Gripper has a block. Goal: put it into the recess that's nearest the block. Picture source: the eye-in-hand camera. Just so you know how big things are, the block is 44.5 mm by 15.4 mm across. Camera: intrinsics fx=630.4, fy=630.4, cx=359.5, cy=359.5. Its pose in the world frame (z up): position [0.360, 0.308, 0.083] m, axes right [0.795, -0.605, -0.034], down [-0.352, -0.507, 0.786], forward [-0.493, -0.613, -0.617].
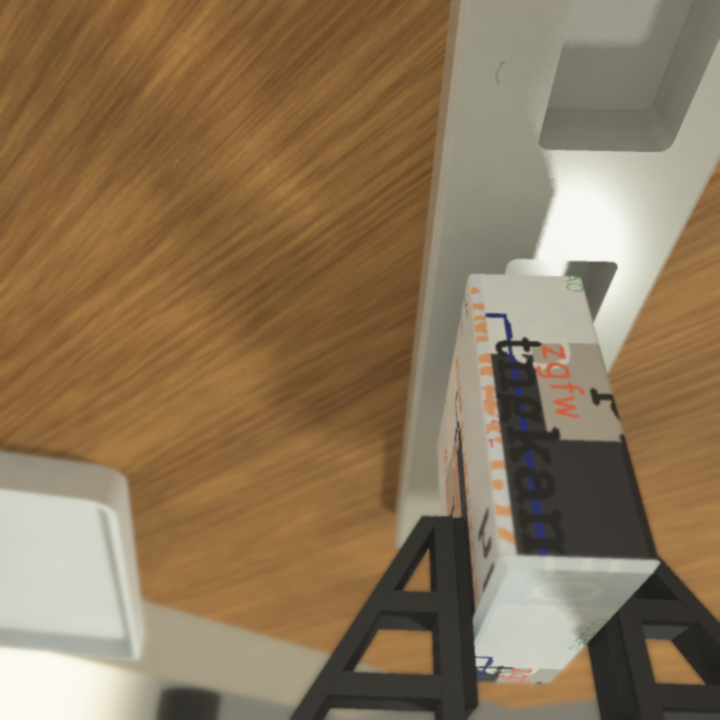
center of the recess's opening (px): (531, 355)
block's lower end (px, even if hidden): (496, 372)
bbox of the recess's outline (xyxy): [467, 258, 620, 425]
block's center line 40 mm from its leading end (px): (531, 626)
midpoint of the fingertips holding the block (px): (519, 531)
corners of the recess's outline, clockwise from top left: (508, 258), (620, 261), (548, 425), (467, 422)
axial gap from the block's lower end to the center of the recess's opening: 8.8 mm
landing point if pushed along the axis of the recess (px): (491, 332)
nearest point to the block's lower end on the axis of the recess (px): (538, 395)
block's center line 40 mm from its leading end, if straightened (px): (529, 629)

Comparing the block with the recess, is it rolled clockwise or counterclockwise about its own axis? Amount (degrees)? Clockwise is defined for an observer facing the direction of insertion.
0 degrees

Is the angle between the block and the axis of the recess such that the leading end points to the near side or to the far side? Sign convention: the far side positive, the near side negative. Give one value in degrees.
2

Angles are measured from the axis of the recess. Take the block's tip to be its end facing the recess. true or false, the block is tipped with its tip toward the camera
false

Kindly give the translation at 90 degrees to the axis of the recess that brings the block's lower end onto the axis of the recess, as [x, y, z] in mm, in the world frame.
[2.8, -9.7, 0.0]

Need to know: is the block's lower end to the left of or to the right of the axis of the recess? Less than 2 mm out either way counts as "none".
left

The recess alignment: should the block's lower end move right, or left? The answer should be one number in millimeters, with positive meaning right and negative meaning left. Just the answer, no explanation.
6.2

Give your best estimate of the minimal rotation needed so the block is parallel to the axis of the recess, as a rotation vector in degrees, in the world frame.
[2, -1, 0]

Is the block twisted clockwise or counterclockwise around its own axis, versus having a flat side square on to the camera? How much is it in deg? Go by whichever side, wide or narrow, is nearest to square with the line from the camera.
clockwise, 14 degrees

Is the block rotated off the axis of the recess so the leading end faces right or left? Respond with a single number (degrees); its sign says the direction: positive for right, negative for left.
0

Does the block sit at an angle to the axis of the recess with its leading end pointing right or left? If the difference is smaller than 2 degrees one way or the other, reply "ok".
ok

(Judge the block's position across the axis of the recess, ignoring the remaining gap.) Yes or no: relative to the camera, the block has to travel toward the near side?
No

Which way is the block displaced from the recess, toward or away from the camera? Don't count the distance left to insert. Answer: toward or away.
toward

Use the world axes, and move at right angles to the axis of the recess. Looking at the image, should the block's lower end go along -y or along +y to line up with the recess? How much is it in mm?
-y, 9.7 mm
